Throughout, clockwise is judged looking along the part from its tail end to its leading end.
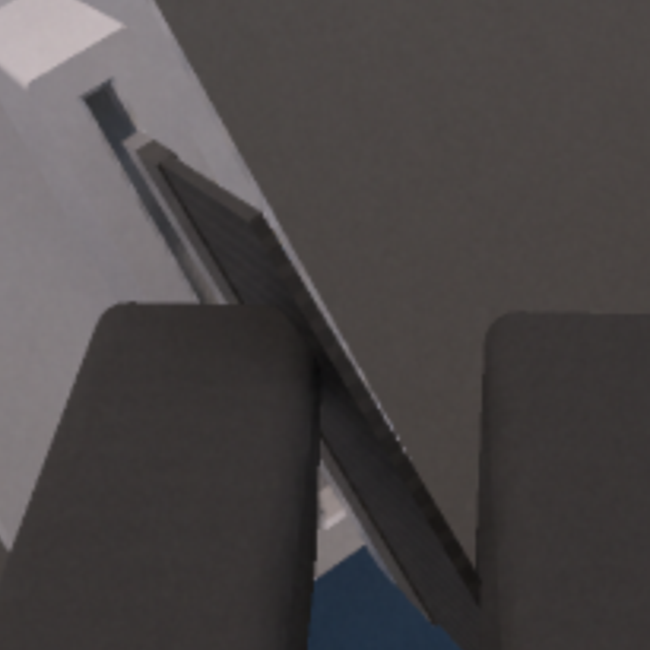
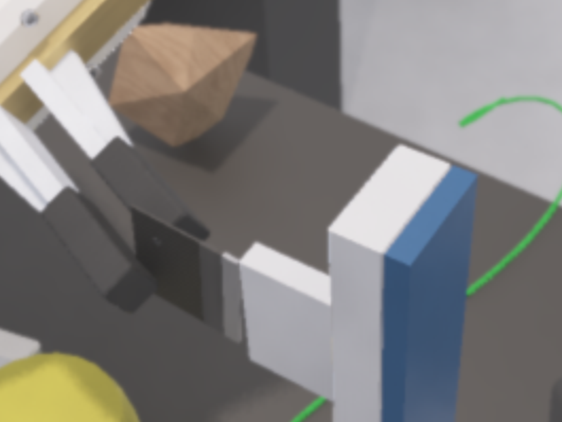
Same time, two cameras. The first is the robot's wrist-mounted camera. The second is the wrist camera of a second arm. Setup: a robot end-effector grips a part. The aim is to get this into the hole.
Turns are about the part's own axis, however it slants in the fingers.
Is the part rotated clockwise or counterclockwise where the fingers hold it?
Counterclockwise
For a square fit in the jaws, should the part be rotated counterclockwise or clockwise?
Clockwise
